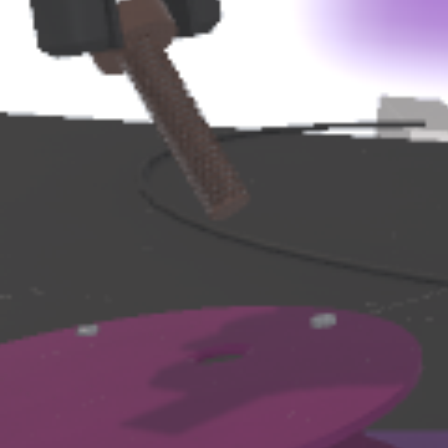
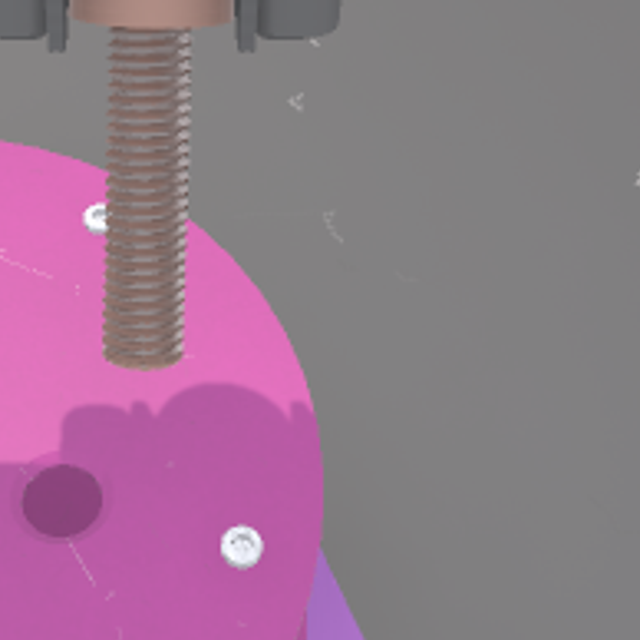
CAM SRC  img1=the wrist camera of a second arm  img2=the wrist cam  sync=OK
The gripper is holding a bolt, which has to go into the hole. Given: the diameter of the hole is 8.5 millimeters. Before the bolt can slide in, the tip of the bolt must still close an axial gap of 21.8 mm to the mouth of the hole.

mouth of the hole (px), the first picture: [220, 353]
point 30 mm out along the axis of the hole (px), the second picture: [48, 313]

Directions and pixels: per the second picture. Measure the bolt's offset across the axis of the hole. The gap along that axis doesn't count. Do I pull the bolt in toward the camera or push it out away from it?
Pull it in toward the camera, 0.9 mm.
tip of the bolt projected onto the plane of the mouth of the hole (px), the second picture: [143, 483]
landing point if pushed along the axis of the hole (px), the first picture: [251, 338]

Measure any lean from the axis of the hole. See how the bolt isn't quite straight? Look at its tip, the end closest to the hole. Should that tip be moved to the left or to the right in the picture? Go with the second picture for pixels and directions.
Right

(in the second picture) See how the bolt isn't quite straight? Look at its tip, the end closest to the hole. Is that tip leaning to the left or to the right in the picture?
Left
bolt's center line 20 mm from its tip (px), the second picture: [147, 149]
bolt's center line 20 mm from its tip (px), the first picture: [172, 108]
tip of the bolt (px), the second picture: [142, 355]

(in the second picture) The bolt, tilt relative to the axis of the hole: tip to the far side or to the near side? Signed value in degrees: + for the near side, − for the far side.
+31.7

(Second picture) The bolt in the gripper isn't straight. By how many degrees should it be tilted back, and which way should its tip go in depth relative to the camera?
31.7°, tip away from the camera
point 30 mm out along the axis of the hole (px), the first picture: [190, 168]
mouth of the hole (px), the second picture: [62, 496]
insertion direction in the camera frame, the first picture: [0.16, 0.97, 0.18]
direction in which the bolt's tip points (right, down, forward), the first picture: [0.48, 0.84, -0.24]
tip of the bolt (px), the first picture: [230, 208]
